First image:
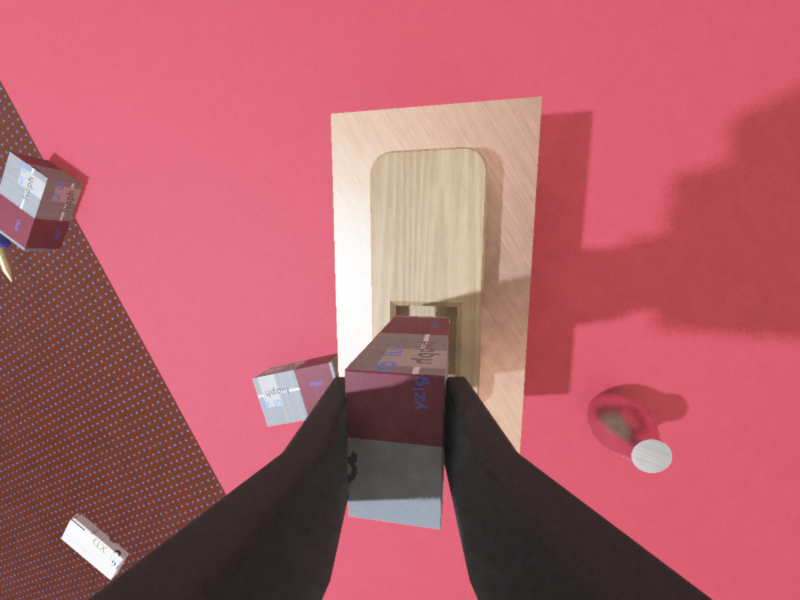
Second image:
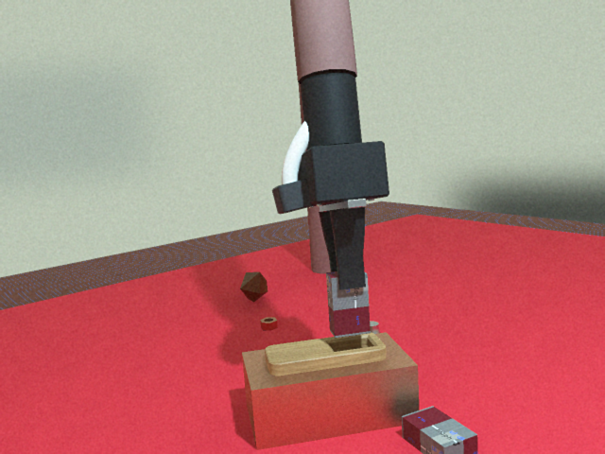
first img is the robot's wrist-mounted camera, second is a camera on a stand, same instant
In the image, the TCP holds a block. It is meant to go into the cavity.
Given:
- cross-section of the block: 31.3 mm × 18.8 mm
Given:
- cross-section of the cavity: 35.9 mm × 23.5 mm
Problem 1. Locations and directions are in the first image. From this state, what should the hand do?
It's lined up and straight, so push it straight in.
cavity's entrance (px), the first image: (425, 352)
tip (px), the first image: (421, 359)
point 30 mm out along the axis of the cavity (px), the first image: (414, 384)
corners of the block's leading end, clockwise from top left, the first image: (395, 315), (449, 317), (447, 402), (395, 398)
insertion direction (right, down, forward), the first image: [0.18, -0.15, 0.97]
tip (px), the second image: (349, 332)
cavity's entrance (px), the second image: (351, 343)
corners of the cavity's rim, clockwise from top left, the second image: (328, 341), (367, 335), (375, 345), (334, 350)
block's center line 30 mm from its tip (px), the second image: (347, 298)
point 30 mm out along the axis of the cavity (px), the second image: (349, 310)
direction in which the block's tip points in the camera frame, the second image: [0.07, 0.98, 0.18]
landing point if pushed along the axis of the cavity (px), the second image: (350, 343)
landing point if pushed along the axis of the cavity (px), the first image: (424, 350)
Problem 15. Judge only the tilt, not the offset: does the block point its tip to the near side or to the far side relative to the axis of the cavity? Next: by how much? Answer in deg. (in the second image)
near side, 0.4°
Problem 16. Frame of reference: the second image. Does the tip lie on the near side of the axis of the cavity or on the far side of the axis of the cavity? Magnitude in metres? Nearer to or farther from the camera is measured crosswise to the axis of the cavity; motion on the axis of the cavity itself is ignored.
near side, 0.0004 m
